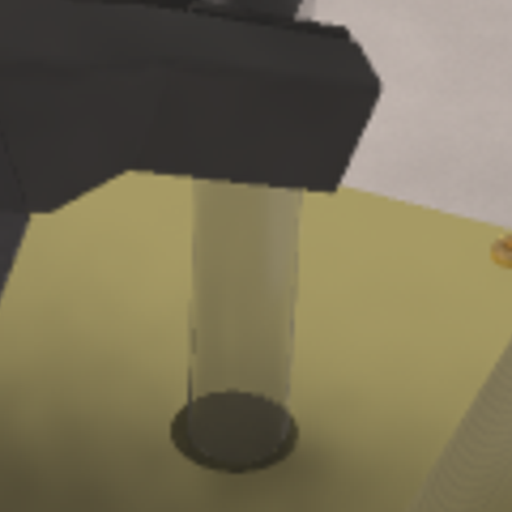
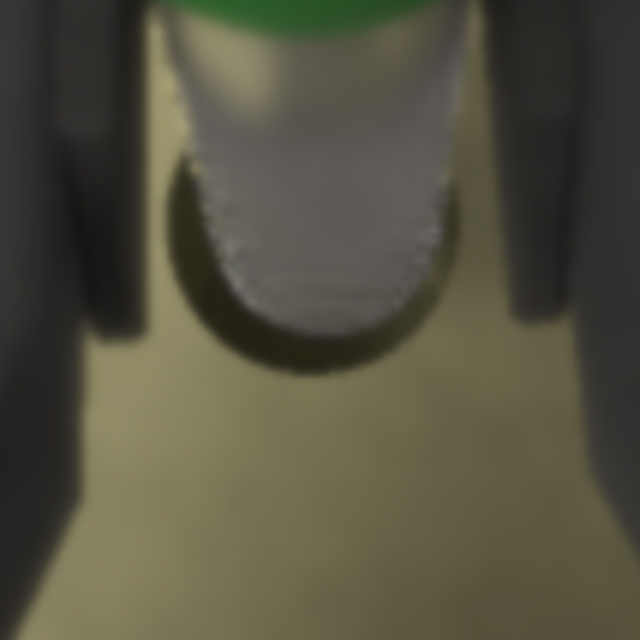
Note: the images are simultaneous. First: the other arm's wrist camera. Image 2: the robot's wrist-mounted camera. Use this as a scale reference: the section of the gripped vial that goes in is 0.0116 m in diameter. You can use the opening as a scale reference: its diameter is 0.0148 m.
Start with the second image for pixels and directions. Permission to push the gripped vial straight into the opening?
Yes. It's lined up and straight, so push it straight in.
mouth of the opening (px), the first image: [234, 431]
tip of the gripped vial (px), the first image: [236, 434]
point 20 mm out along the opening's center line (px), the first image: [240, 293]
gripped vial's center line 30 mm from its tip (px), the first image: [246, 222]
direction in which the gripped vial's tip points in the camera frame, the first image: [0.06, 0.75, 0.66]
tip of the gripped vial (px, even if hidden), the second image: [326, 216]
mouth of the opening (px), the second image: [312, 219]
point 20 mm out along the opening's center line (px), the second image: [305, 134]
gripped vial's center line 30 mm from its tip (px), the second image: [318, 77]
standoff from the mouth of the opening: 0.2 mm
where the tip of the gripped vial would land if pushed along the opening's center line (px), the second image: [326, 216]
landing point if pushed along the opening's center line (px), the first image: [236, 435]
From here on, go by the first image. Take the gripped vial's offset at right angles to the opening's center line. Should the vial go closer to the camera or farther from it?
Farther
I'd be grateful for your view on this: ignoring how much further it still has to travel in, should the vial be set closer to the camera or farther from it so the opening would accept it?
farther
